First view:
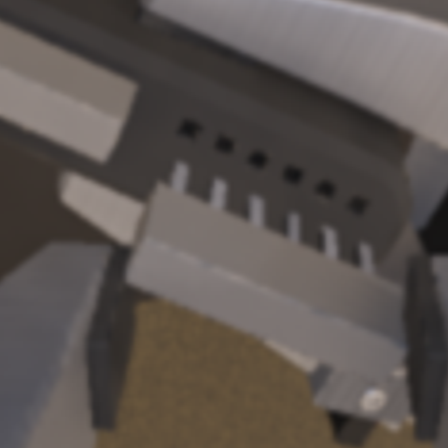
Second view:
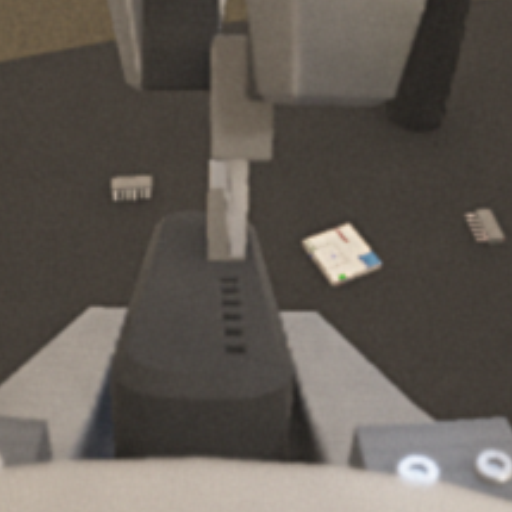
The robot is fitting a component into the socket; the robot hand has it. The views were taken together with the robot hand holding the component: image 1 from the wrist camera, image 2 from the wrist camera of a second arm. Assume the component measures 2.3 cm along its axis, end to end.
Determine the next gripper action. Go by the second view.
It's lined up and straight, so push it straight in.
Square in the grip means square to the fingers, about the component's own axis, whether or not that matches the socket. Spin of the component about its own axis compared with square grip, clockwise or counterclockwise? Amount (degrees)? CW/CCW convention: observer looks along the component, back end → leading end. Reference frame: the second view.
Clockwise, 25°
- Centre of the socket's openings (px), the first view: (275, 168)
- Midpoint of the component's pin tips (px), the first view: (272, 210)
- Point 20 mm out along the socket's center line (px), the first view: (272, 245)
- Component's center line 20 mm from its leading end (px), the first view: (270, 299)
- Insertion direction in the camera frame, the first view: [0.01, -0.40, 0.92]
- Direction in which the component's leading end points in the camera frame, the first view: [0.01, -0.40, 0.92]
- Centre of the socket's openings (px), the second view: (231, 309)
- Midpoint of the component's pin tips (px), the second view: (232, 226)
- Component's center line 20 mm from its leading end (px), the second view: (237, 69)
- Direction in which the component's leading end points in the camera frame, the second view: [-0.02, 0.97, 0.23]
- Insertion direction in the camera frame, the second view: [-0.02, 0.97, 0.23]
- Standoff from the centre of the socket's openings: 11.3 mm
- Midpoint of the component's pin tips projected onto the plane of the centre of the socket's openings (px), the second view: (230, 308)
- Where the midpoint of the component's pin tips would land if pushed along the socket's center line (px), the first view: (274, 169)
